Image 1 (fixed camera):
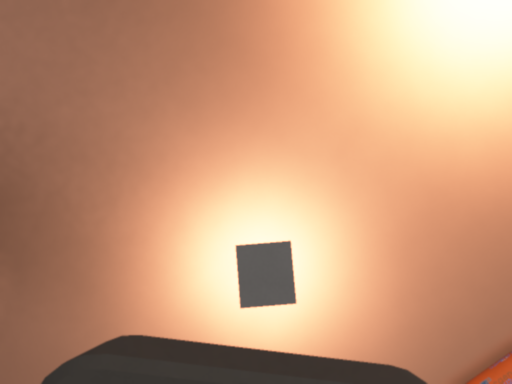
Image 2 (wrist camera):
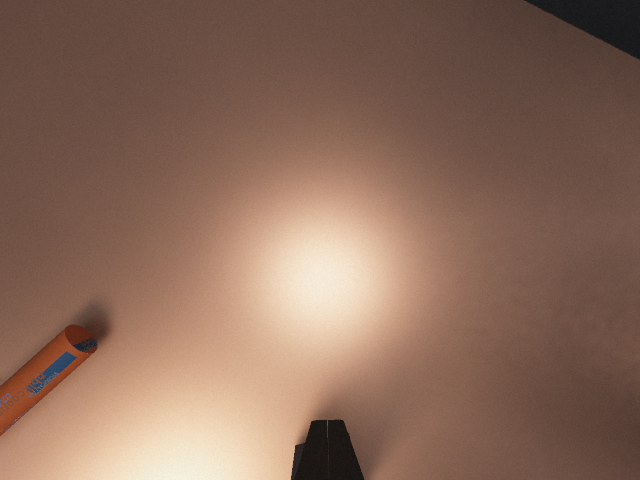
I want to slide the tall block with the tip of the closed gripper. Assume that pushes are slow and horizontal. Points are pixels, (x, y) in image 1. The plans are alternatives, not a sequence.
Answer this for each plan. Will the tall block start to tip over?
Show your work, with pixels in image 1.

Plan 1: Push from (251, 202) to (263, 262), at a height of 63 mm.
Center of mass: (264, 273)
The push is 63 mm up, and the edge of the base is 14 mm past the center of mass.
Tipping takes table friction over about 0.2, and most tables have more.
Answer: Yes.

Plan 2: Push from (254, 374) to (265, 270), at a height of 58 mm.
Center of mass: (264, 273)
The push is 58 mm up, and the edge of the base is 14 mm past the center of mass.
Tipping takes table friction over about 0.2, and most tables have more.
Answer: Yes.
